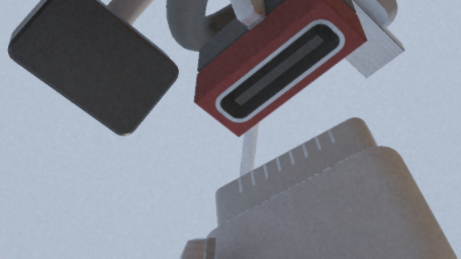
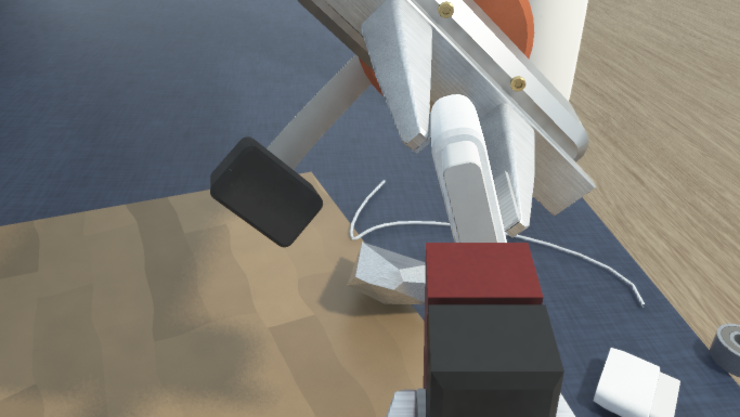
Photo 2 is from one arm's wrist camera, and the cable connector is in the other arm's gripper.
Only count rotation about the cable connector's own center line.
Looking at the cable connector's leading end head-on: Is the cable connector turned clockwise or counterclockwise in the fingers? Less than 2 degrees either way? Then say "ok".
clockwise
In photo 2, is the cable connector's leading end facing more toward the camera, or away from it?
toward
